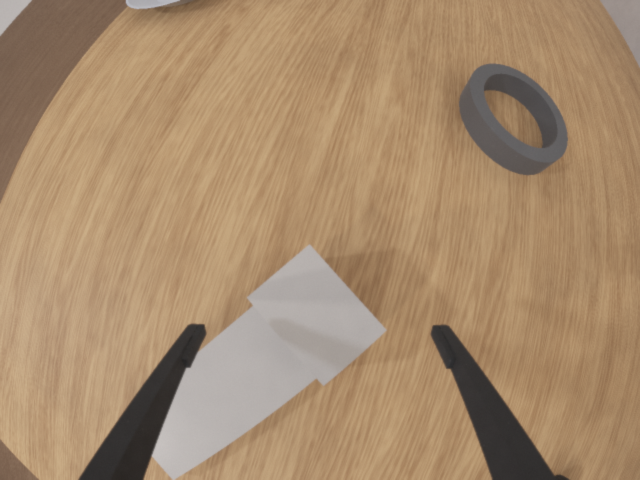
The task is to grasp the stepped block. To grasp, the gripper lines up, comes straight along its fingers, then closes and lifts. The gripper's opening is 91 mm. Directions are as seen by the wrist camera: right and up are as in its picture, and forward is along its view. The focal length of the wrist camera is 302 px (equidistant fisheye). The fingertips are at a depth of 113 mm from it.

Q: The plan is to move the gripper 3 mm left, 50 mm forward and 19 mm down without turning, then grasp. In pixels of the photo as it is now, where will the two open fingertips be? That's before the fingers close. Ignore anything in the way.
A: [233, 336] and [393, 337]

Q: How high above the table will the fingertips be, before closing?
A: 12 mm

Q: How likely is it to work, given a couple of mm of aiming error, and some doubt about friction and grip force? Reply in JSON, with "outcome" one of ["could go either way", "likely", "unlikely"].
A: {"outcome": "unlikely"}

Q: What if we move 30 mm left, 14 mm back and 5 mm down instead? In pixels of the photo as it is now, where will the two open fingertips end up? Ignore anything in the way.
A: [129, 343] and [362, 358]

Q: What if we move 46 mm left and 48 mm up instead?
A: [113, 213] and [316, 209]

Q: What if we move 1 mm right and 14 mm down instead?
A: [210, 359] and [429, 359]

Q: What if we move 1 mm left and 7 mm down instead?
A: [204, 344] and [426, 346]

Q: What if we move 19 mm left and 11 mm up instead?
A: [163, 298] and [387, 304]

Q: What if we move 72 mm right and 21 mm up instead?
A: [388, 279] and [561, 272]

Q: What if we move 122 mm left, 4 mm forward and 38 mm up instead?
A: [28, 235] and [144, 235]
